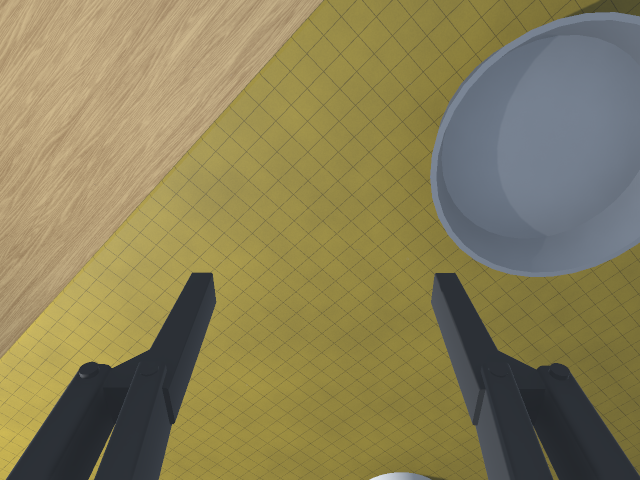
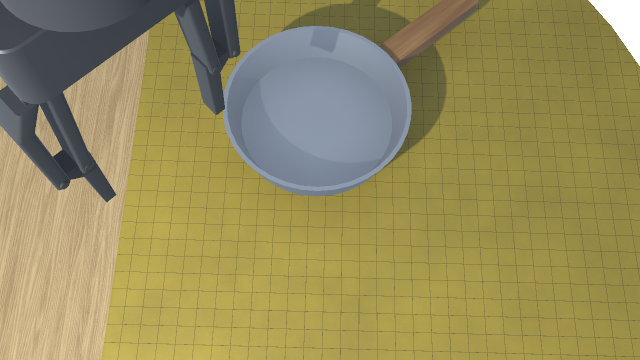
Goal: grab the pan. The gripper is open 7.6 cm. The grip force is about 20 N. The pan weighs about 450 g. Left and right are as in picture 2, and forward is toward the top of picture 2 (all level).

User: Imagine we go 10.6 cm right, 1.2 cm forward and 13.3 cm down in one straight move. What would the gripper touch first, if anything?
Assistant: The pan
